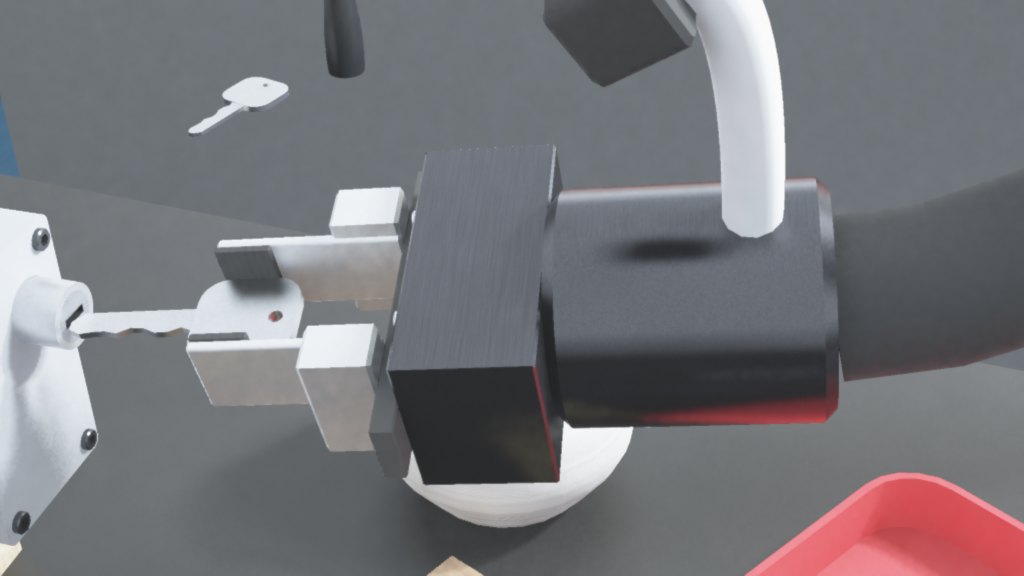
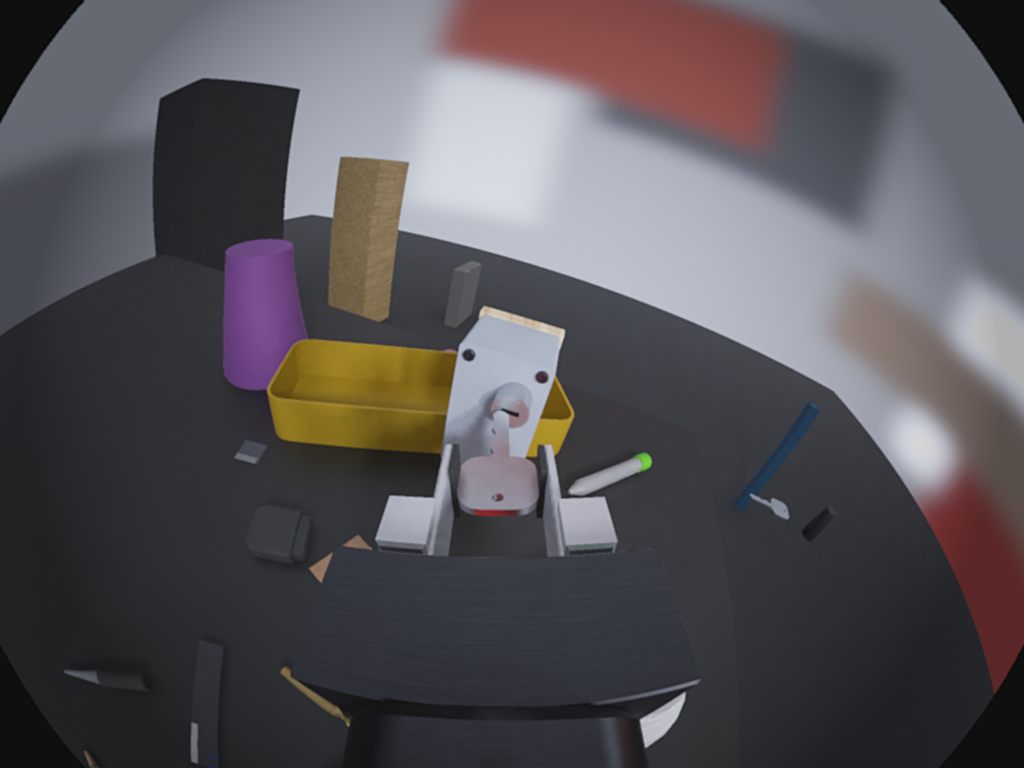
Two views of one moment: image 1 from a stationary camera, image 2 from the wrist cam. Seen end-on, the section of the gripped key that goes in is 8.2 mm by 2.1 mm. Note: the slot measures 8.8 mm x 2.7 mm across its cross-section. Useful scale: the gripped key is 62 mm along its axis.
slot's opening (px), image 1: (74, 316)
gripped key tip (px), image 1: (72, 328)
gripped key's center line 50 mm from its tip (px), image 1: (254, 321)
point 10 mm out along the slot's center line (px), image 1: (108, 321)
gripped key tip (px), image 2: (499, 413)
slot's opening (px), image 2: (509, 412)
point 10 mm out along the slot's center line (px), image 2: (505, 425)
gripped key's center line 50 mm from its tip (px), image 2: (498, 488)
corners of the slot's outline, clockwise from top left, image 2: (501, 407), (519, 413), (518, 417), (500, 412)
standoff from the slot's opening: 2 mm
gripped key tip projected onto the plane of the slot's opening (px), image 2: (500, 410)
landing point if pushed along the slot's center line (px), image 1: (66, 327)
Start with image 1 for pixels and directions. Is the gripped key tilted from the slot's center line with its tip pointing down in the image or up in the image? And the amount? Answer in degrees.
down, 11.1°
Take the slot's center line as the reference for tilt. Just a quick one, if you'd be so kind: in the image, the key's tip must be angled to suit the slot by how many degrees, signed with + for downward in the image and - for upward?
-11.1°
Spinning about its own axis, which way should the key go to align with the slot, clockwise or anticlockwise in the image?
It should go clockwise.
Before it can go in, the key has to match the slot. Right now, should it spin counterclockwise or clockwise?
clockwise
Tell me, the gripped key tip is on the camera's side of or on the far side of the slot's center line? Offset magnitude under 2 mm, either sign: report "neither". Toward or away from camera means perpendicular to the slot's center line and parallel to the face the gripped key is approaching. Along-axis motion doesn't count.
camera's side
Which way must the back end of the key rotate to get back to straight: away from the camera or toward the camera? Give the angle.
Toward the camera, 3.9°
